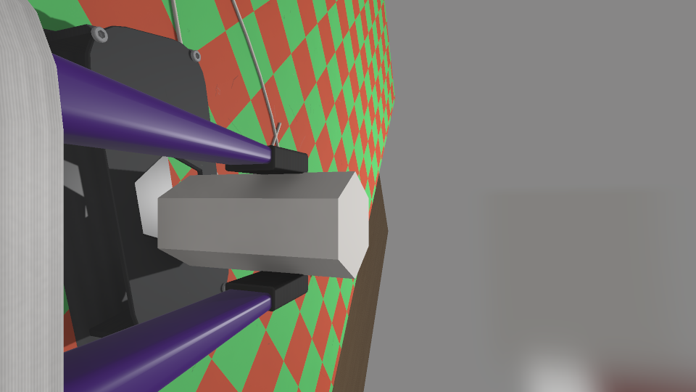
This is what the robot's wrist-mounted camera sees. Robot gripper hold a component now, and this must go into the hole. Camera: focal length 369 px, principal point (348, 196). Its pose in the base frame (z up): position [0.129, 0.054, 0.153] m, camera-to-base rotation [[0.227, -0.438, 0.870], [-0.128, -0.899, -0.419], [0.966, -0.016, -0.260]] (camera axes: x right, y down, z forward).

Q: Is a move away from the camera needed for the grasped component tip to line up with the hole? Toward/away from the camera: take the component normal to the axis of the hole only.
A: no
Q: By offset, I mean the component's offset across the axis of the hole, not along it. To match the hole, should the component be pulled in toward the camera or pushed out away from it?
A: Pulled in
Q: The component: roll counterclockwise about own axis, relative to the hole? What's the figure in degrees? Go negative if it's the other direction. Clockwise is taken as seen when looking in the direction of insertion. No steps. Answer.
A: -11
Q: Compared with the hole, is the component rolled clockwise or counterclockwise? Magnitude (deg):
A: clockwise, 11°
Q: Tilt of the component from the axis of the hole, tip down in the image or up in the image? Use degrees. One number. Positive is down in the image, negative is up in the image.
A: 0
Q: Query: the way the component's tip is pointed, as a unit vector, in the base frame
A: [0.08, -0.02, -1.00]
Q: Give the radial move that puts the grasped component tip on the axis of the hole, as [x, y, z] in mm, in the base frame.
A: [-0.6, 10.9, -0.3]
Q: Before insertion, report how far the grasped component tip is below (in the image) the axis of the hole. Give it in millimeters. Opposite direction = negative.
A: +9
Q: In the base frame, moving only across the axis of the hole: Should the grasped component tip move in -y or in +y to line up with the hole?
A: +y
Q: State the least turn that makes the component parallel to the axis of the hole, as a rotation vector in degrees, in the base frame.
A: [0, 0, 0]
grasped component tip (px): (190, 220)
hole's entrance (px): (175, 199)
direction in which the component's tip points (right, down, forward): [-0.94, 0.00, 0.34]
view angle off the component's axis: 47°
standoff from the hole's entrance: 3 mm
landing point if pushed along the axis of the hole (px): (184, 220)
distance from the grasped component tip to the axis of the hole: 11 mm
